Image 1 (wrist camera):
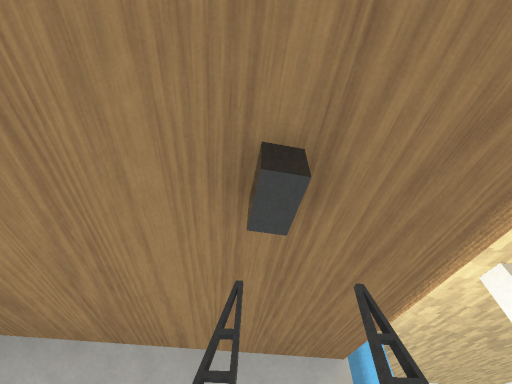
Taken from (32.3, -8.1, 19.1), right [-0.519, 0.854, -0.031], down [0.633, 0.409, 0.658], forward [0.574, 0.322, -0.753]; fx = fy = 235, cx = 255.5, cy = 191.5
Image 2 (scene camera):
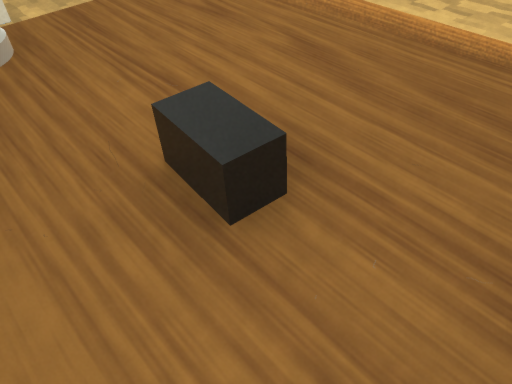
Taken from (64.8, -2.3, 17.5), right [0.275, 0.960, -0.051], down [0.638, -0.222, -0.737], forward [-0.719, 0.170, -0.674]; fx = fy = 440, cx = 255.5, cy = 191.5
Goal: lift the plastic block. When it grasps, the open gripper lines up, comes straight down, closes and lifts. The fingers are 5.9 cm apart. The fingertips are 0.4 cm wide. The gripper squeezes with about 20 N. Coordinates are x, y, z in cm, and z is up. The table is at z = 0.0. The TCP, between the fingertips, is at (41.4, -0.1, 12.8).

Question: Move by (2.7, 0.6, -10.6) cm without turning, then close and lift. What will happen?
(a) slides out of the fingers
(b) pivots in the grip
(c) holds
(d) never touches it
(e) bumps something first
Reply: c

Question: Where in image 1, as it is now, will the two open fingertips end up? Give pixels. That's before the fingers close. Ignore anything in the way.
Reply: (243, 190) and (305, 191)

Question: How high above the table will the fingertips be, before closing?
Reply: 2.1 cm

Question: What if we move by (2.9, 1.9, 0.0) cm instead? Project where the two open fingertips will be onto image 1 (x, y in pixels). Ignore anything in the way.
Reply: (247, 309) and (341, 312)

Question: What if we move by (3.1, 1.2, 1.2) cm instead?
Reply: (233, 328) and (334, 331)

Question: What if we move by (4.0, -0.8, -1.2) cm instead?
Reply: (205, 286) and (294, 288)

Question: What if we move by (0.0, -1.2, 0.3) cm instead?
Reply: (222, 281) and (339, 285)

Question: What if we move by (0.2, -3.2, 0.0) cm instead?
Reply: (185, 266) and (304, 269)

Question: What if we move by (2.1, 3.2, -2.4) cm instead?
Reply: (270, 275) and (355, 277)

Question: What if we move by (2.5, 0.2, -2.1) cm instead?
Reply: (229, 269) and (319, 271)

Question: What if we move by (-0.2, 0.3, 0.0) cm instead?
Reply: (249, 282) and (361, 285)
